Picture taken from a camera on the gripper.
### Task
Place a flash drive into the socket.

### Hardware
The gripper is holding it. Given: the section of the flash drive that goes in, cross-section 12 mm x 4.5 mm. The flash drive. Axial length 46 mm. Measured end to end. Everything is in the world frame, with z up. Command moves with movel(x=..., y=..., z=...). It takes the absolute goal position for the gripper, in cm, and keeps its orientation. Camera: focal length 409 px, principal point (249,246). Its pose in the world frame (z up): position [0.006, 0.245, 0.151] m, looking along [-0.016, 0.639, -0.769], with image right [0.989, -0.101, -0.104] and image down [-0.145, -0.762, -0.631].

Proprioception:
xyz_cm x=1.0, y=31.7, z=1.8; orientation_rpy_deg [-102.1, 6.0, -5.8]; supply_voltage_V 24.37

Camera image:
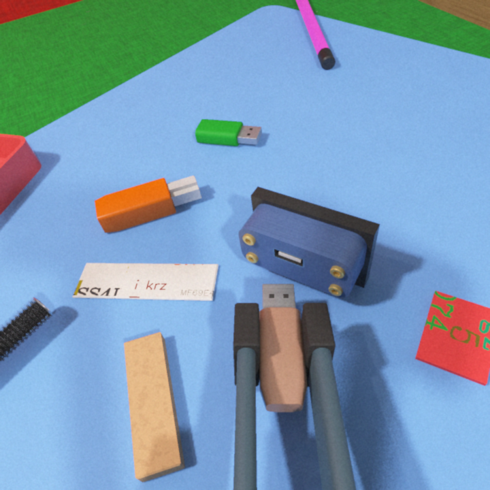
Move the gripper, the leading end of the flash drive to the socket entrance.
movel(x=1.6, y=32.6, z=2.3)
